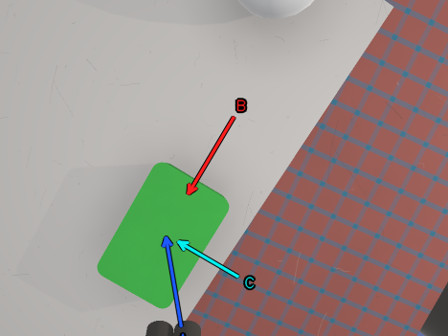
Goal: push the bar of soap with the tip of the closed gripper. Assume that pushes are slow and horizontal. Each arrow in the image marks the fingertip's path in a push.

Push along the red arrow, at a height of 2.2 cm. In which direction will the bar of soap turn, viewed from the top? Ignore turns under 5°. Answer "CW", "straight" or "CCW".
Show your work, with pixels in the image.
The push goes from (233, 117) to (188, 193).
In the image, it goes mostly down.
The center of mass is at (164, 233).
The push's line passes through the center of mass.
Pushing down, through the center of mass, slides it with almost no turn.
Answer: straight
